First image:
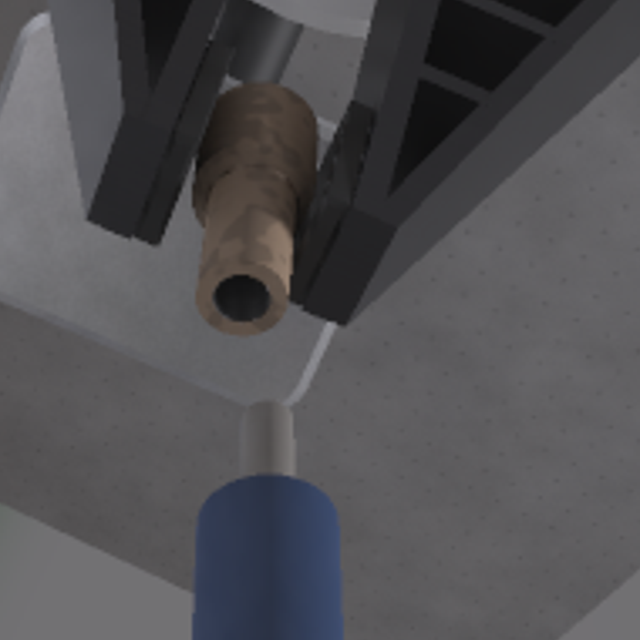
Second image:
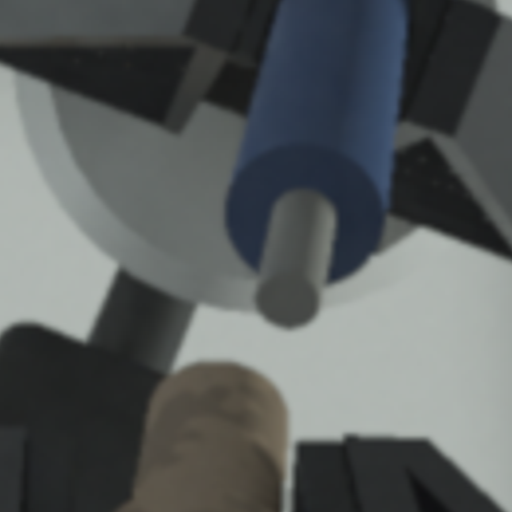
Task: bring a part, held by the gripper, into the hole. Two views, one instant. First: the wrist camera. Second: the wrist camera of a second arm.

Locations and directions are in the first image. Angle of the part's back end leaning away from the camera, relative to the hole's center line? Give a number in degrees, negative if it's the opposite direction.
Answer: -0.2

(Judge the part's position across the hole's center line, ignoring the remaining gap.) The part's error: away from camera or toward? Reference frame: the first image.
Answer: Away from the camera.
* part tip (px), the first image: [267, 419]
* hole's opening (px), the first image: [241, 298]
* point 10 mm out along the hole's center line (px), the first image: [232, 381]
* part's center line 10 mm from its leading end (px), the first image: [267, 513]
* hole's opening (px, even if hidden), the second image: [219, 420]
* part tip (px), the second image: [287, 301]
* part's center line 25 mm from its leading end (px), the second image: [320, 133]
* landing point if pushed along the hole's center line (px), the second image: [279, 420]
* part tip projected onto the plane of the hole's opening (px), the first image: [276, 313]
